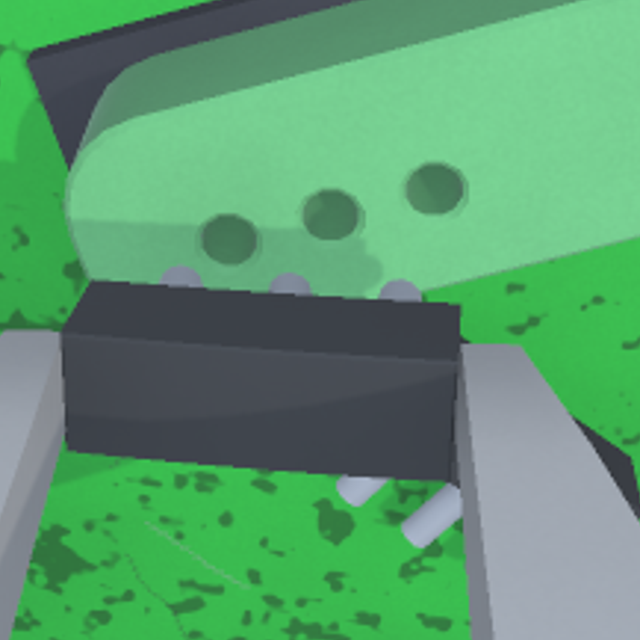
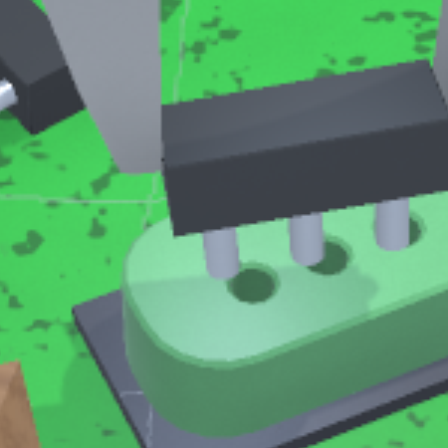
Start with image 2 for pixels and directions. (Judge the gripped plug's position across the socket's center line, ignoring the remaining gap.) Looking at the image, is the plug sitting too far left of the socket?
Yes
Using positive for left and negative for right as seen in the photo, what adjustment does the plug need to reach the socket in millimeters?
-2.7 mm
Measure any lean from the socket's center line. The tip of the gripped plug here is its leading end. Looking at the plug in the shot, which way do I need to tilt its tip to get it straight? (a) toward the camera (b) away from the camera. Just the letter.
b
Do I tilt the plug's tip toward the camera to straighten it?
No.
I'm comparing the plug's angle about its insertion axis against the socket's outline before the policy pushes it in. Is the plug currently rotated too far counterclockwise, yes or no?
No.
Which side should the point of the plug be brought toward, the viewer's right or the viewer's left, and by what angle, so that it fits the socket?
The viewer's left, 6°
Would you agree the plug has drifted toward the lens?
Yes
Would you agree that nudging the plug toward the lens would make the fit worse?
Yes
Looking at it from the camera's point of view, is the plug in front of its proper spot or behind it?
front
